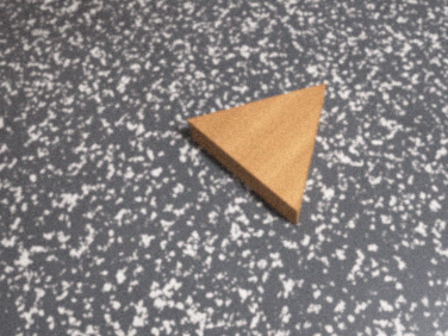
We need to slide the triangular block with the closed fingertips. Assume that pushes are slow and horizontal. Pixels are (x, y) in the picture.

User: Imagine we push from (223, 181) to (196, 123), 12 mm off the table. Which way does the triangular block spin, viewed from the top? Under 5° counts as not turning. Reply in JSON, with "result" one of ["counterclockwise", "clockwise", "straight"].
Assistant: {"result": "clockwise"}
